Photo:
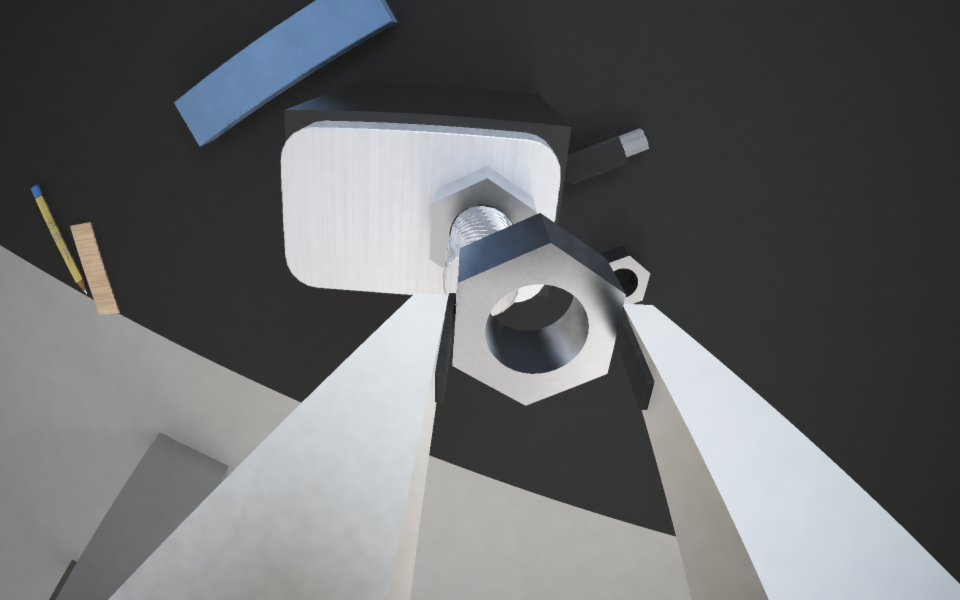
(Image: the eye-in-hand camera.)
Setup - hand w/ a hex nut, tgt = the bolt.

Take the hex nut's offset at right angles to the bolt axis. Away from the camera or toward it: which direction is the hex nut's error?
Toward the camera.

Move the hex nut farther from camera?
Yes

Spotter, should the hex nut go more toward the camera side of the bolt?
No

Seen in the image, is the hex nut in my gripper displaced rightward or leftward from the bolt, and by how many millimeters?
Rightward, 11.3 mm

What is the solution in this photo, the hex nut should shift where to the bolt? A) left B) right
A
